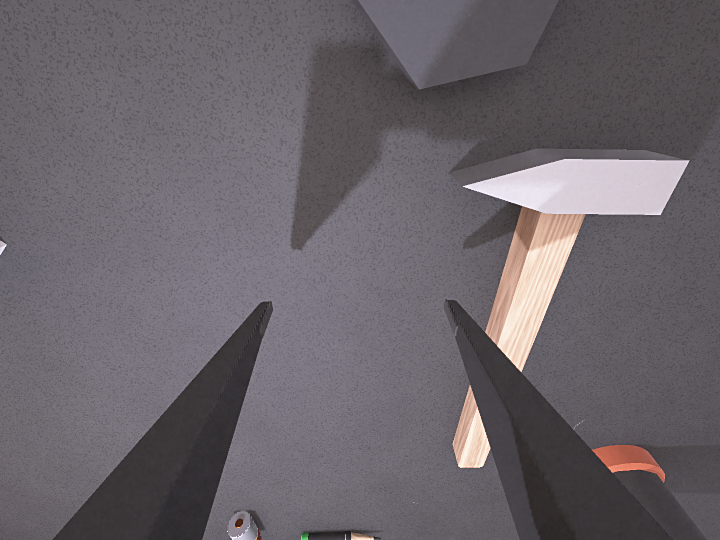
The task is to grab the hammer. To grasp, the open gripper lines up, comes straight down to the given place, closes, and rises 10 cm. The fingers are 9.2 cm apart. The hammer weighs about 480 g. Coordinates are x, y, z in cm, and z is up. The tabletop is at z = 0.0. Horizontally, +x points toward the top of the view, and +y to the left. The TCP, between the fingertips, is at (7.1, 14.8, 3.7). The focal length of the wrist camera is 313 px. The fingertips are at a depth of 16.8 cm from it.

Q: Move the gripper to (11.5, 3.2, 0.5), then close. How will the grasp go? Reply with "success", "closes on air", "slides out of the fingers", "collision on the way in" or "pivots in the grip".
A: success
